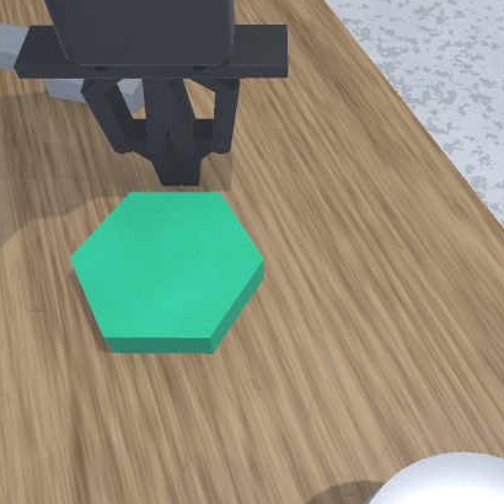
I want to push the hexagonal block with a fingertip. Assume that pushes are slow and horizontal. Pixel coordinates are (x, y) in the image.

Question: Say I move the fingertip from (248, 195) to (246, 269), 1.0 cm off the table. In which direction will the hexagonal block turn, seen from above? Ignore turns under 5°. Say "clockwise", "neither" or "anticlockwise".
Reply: clockwise
